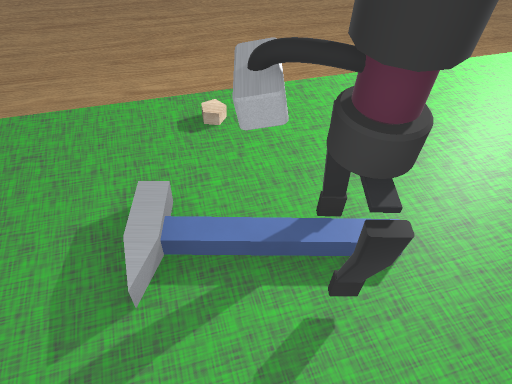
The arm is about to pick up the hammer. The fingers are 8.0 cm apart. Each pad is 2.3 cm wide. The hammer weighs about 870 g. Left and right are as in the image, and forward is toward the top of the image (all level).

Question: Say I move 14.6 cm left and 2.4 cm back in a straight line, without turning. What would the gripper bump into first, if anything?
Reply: The hammer
